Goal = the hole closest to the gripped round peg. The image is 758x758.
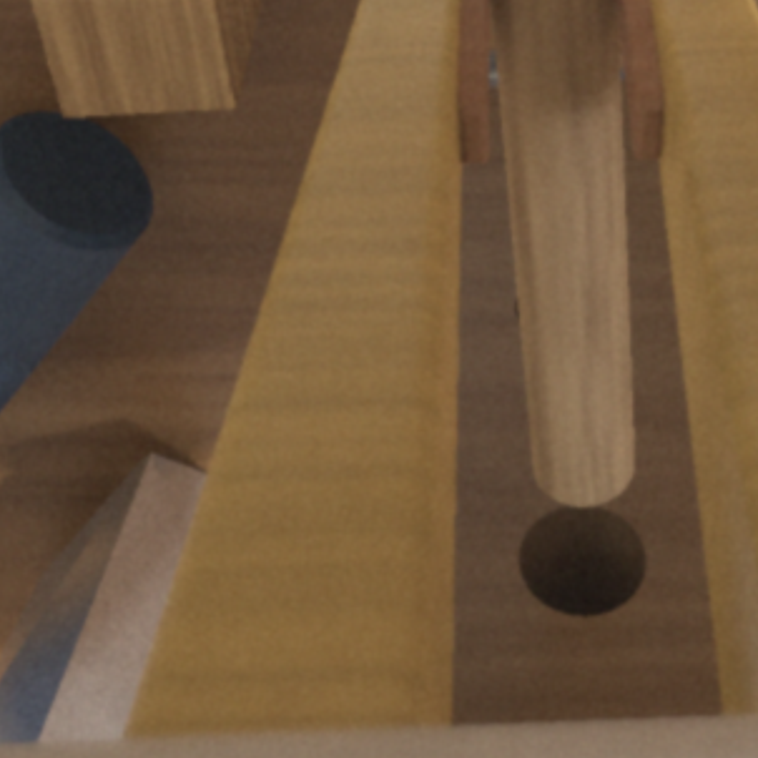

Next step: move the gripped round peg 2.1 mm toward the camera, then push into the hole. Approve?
Not yet. Swing the gripped round peg's tail end 4.3° right, pivoting on its tip. Then make that move, and push it straight in.
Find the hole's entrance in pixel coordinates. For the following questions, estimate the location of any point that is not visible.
(582,558)
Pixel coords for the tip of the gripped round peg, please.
(584,471)
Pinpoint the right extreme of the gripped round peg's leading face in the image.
(623,471)
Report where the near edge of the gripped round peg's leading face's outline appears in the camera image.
(582,504)
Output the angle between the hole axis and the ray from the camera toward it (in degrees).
35.8
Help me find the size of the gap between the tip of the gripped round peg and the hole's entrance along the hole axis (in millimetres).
8.4
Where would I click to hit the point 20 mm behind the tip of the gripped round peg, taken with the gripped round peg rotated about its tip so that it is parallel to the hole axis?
(593,294)
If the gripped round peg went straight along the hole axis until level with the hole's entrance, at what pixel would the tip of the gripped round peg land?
(580,536)
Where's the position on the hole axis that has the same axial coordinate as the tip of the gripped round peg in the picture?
(585,493)
